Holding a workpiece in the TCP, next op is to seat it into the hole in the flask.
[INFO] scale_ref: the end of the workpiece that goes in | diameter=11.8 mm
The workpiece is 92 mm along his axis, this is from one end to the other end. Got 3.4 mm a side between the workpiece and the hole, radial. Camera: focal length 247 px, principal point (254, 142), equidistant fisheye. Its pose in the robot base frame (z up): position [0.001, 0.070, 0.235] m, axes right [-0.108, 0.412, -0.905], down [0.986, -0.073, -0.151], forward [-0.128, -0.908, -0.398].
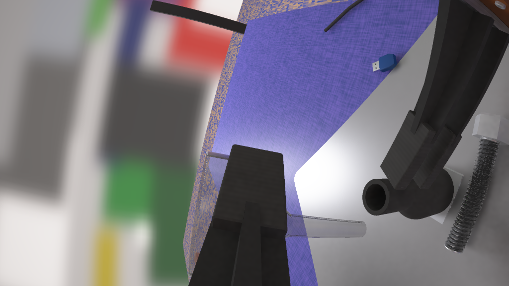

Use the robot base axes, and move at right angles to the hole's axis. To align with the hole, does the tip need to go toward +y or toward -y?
-y

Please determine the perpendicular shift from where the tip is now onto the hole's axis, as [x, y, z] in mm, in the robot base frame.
[-16.1, -13.5, 0.7]

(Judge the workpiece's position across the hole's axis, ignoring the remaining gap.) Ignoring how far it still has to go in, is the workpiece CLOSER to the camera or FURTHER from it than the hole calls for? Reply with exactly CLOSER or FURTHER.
CLOSER

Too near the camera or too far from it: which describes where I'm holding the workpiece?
Too near the camera.

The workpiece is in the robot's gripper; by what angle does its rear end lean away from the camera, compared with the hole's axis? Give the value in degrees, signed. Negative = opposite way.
7

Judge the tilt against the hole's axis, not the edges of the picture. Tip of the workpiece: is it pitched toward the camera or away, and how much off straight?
Toward, 7°

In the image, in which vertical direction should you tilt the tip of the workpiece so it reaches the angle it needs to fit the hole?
Up

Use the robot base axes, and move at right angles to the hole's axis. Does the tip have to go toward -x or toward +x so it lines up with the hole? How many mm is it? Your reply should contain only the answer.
-x, 16 mm

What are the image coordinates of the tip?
(361, 229)

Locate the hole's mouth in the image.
(375, 197)

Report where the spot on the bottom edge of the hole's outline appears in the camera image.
(376, 210)

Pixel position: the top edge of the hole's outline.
(373, 183)

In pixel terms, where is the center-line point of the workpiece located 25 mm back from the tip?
(325, 227)

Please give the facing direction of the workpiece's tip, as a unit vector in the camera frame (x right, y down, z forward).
[0.96, 0.19, 0.22]

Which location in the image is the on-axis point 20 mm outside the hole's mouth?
(355, 199)

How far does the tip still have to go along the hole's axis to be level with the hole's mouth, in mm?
27 mm

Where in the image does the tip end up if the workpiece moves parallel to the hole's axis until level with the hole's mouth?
(388, 223)

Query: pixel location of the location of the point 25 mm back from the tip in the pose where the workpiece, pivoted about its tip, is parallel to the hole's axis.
(328, 235)
